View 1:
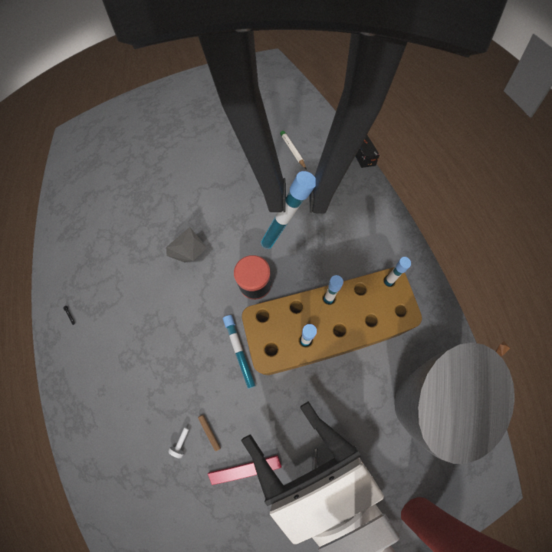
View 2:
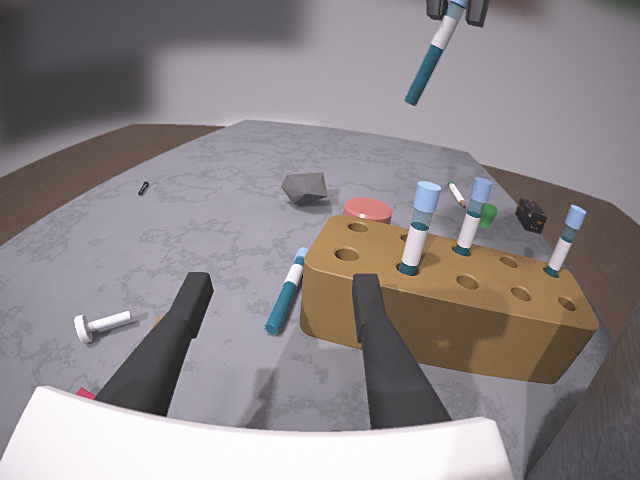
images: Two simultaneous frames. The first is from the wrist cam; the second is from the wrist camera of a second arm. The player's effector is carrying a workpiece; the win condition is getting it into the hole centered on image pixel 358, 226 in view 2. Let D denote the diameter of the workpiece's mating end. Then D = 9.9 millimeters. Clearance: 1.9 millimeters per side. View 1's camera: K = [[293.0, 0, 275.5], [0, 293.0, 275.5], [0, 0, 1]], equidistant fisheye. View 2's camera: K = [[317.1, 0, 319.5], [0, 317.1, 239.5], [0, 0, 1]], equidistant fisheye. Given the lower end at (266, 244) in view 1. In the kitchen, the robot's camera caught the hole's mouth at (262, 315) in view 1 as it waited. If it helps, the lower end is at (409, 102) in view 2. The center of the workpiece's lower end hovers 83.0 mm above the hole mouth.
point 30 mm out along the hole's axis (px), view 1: (259, 308)
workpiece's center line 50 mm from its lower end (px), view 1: (285, 213)
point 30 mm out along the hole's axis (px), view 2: (365, 184)
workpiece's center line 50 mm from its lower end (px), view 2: (441, 38)
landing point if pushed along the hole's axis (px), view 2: (390, 212)
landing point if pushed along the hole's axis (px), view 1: (271, 280)
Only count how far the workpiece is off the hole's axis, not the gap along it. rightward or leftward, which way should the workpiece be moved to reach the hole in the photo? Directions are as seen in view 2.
leftward
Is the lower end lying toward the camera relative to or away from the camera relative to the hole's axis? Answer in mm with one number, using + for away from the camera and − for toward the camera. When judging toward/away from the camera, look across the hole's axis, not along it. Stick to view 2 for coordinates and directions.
34
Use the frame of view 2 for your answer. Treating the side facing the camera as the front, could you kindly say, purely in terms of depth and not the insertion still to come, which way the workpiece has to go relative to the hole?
Toward the front
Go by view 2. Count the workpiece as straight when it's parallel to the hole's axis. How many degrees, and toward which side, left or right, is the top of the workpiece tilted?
16 degrees, right
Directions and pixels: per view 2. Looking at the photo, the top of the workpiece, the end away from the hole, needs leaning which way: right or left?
left
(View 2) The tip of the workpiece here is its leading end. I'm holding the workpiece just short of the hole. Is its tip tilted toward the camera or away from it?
Away from the camera.
